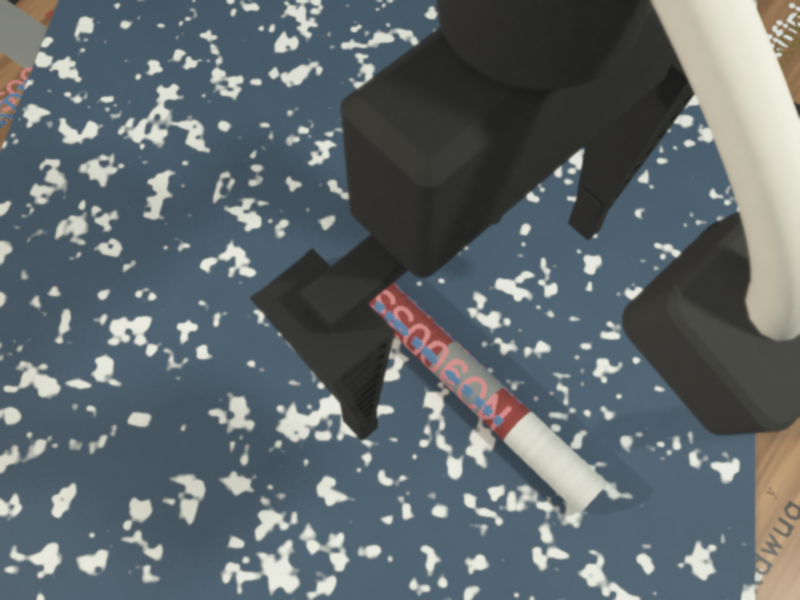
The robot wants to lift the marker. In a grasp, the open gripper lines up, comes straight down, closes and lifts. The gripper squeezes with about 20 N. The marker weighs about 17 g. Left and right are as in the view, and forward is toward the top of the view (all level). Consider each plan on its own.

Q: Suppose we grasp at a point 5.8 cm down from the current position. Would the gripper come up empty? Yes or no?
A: No

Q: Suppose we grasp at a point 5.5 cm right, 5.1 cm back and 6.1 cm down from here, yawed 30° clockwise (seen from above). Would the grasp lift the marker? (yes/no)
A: no

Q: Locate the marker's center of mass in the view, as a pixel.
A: (464, 376)

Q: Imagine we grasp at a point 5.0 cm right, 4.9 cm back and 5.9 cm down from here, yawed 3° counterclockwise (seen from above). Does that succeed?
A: Yes.

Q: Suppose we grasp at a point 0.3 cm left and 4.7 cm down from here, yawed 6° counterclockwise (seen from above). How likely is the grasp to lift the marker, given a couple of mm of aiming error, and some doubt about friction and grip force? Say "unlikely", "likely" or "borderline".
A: unlikely

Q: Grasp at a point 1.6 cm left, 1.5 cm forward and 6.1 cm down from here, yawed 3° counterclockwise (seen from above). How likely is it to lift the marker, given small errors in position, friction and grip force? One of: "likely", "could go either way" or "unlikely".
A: likely

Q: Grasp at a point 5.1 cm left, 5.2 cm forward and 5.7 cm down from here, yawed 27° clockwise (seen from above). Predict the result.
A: It slips out as the fingers close.

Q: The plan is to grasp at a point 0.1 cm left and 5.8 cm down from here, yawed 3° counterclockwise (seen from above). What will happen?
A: It's held firmly, and lifts cleanly.

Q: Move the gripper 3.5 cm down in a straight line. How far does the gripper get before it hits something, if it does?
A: All the way

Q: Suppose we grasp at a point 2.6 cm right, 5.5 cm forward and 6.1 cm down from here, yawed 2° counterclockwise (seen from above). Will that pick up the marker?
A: No
